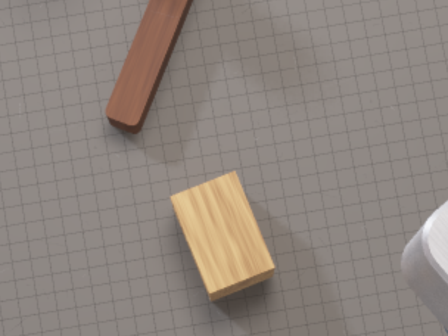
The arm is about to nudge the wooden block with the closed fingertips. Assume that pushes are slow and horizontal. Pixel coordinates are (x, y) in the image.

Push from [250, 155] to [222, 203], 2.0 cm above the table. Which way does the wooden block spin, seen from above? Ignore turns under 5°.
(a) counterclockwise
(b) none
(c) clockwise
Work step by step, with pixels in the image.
In the image, it goes mostly down.
The center of mass is at [222, 237].
The push's line passes left of the center of mass.
Pushing down, left of the center of mass, turns it counterclockwise.
Answer: a
